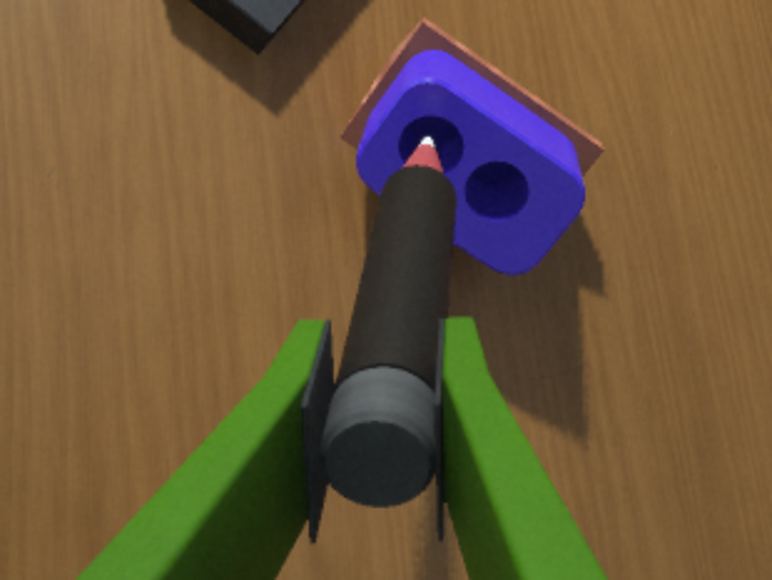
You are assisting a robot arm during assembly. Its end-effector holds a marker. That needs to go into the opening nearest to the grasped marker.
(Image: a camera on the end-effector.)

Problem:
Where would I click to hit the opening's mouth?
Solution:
[431, 146]

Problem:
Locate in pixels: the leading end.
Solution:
[428, 139]

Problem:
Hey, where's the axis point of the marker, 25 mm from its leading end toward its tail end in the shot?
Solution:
[421, 181]

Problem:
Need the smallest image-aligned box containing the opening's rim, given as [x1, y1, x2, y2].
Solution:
[398, 115, 463, 177]

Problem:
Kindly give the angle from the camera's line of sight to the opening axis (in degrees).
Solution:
18.9

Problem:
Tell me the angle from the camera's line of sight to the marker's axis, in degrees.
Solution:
21.1

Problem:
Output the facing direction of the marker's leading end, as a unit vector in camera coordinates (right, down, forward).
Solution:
[0.01, -0.37, 0.93]

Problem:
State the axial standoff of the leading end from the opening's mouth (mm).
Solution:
13

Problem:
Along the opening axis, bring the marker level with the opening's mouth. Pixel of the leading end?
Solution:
[430, 123]

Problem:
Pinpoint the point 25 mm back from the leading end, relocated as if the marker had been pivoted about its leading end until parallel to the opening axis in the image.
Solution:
[422, 176]

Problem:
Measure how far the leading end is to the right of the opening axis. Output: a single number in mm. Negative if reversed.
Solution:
-1

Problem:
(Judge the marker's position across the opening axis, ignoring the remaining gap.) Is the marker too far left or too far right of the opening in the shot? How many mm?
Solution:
Left, 1 mm

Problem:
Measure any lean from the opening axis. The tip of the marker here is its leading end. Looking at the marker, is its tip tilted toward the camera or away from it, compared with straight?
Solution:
toward

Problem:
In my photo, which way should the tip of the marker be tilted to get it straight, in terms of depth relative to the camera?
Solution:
Away from the camera

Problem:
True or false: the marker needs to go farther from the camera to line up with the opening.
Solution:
True

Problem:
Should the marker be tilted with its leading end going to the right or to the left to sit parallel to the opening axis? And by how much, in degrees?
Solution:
0.2° left
